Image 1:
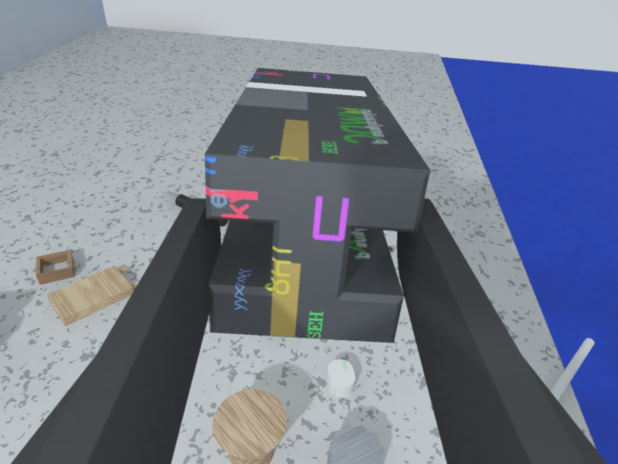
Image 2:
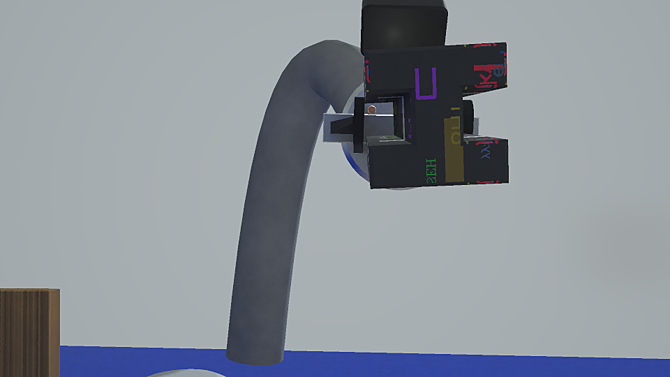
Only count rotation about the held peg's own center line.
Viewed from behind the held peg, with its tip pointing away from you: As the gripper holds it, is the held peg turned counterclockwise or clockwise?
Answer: clockwise
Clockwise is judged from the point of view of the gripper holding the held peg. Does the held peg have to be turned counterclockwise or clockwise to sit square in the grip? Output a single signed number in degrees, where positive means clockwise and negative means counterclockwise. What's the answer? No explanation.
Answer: -4
